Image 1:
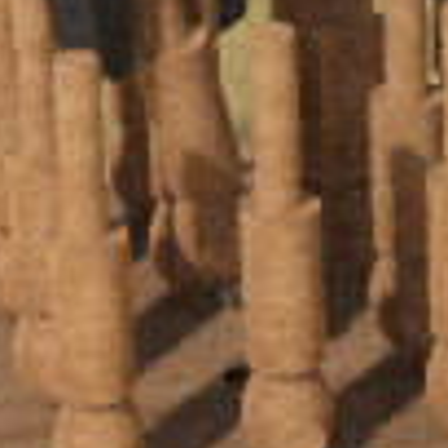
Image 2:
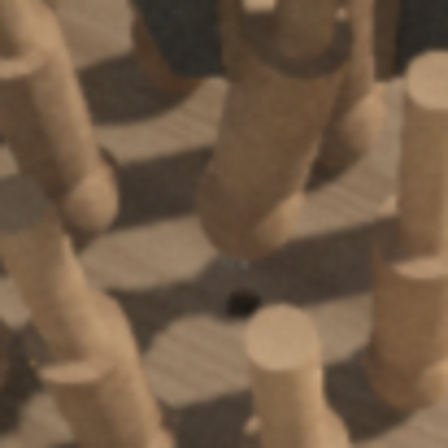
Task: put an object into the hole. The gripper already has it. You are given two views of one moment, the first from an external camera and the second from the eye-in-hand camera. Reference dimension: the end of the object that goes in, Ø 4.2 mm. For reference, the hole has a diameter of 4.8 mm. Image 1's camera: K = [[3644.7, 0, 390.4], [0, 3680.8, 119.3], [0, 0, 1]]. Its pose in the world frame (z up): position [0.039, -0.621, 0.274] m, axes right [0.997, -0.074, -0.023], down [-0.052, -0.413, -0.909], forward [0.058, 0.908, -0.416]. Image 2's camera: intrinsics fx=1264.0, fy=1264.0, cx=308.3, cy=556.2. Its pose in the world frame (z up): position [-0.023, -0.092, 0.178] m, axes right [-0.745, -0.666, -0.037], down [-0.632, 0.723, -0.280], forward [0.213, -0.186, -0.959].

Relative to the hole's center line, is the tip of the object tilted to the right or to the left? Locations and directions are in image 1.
Right
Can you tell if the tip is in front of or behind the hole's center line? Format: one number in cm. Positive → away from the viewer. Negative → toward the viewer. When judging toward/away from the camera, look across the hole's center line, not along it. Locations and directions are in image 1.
0.0
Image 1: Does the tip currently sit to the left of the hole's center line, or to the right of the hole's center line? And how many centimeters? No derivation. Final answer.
Right, 0.1 cm
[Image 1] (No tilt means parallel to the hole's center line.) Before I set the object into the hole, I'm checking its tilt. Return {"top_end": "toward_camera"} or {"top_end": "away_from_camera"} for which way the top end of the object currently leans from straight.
{"top_end": "toward_camera"}
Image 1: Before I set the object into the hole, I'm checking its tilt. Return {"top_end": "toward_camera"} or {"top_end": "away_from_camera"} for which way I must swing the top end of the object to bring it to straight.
{"top_end": "away_from_camera"}
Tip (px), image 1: (239, 301)
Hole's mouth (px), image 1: (239, 375)
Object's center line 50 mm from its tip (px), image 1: (162, 17)
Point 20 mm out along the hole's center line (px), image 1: (233, 253)
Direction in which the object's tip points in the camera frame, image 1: [0.19, 0.81, 0.55]
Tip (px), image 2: (232, 257)
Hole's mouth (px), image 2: (243, 303)
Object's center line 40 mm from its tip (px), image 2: (287, 69)
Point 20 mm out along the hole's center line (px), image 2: (229, 229)
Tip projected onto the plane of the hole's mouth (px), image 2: (240, 300)
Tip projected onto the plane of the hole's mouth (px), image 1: (243, 375)
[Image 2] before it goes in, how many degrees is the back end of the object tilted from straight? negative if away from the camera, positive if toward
+3°
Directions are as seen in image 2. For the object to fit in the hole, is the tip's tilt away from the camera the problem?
Yes
